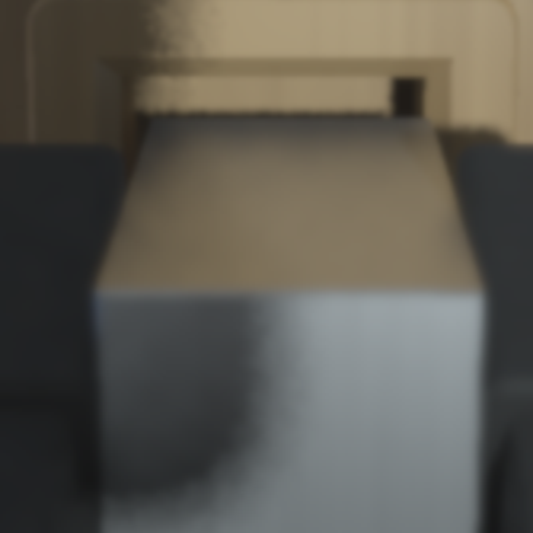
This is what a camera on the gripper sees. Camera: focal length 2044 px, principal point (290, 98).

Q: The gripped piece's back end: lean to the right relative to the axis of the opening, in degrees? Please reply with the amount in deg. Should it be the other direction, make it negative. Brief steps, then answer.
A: Leading end at (291, 250)
30 mm back along its center line: (289, 417)
If it were straight, that would be at (291, 420)
The difference has a component of 1.2 px to the left
At about 20.17 px/mm, that's 1.2 / 20.17 = 0.1 mm
Its back end leans asin(0.1 / 30) = 0° that way
Answer: 0
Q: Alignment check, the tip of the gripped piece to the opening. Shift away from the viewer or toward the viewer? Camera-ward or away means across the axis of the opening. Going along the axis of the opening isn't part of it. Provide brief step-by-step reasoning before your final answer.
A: Leading end at (291, 250), opening at (273, 230)
Gap along the axis ≈ 1.1 mm
Pushed straight in, it lands at (291, 245)
Its miss has a component of 14.9 px away from the viewer
Scale that way ≈ 14.96 px/mm
Offset = 14.9 / 14.96 = 1.0 mm
Answer: Toward
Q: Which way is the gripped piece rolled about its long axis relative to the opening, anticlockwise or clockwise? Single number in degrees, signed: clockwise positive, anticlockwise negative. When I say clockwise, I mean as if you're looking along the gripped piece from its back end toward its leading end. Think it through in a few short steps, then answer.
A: Across its leading end, its midline runs from (154, 250) to (428, 251)
Matched to the opening, that would run from (154, 250) to (428, 251)
So it's rolled about 0°
Answer: 0
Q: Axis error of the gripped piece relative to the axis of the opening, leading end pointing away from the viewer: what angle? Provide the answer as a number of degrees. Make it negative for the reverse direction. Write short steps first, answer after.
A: If it were straight, the gripped piece would be seen about 16° from end-on
It's seen about 16° from end-on
Its back end leans 16 - 16 = 0°
Answer: 0
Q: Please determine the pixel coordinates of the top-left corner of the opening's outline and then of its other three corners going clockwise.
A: (118, 81), (427, 82), (422, 374), (124, 374)
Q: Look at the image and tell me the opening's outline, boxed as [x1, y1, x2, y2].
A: [118, 81, 427, 374]
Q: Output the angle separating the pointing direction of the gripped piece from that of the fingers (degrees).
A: 23
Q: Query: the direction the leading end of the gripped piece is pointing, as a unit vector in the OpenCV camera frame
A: [0.00, -0.20, 0.98]
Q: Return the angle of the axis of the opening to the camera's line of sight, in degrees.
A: 16
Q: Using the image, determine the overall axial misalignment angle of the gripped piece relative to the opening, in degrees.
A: 0
